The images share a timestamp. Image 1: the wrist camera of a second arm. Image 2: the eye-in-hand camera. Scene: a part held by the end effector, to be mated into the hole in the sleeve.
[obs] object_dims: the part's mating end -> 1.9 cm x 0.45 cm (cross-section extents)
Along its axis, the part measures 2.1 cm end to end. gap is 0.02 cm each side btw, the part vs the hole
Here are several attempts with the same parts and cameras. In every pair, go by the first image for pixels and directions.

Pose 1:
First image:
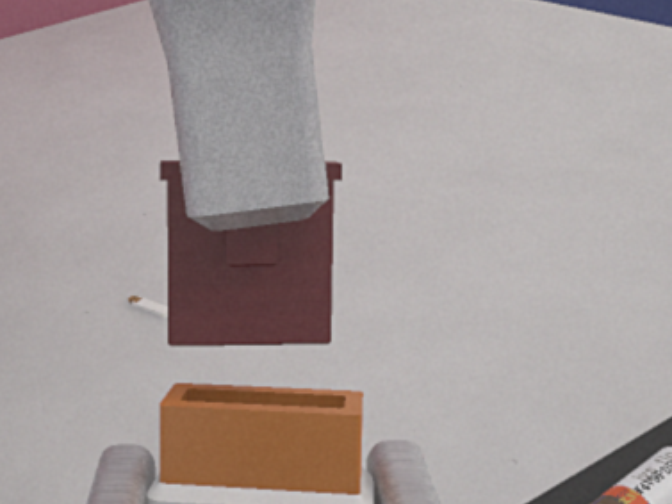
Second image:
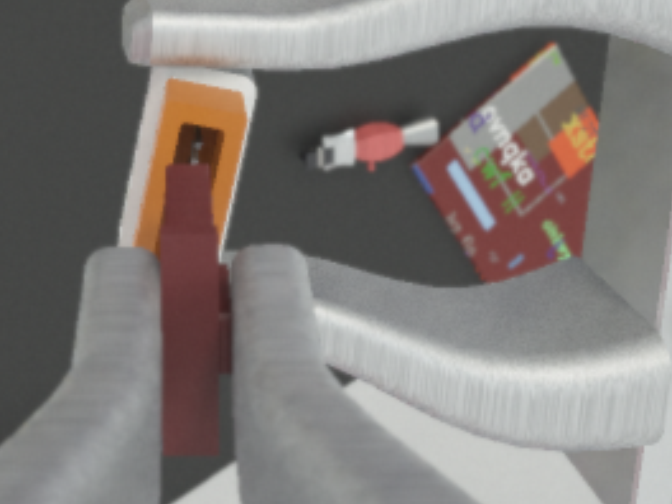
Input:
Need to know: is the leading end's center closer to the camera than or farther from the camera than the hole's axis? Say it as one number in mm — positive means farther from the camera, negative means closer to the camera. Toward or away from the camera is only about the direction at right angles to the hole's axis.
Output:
-0.4
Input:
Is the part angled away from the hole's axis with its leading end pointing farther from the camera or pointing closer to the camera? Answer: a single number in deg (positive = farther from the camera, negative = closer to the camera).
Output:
0
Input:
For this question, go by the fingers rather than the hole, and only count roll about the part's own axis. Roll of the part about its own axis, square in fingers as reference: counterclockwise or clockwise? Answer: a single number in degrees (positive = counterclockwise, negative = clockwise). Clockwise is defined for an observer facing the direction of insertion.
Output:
0
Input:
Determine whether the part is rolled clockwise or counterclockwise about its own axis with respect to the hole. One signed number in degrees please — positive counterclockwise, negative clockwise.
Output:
12
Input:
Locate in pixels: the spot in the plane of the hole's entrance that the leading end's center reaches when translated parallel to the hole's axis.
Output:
[248, 399]

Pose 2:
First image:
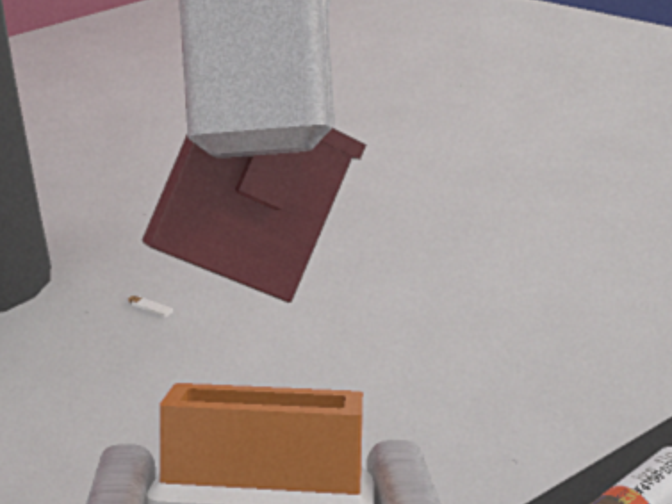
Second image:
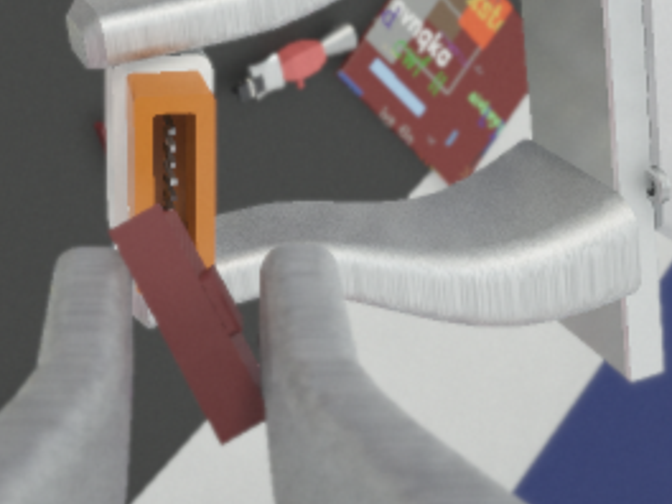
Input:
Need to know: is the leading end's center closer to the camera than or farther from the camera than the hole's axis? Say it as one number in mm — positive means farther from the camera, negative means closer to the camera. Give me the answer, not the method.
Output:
0.3
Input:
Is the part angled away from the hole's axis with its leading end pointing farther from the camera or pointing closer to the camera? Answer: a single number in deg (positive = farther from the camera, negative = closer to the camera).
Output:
-8
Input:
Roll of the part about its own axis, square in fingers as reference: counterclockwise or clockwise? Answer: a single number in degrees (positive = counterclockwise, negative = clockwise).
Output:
28
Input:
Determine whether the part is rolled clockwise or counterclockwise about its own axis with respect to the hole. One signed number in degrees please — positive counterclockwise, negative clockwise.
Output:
28
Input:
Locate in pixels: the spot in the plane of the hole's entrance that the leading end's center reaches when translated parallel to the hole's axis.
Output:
[216, 397]
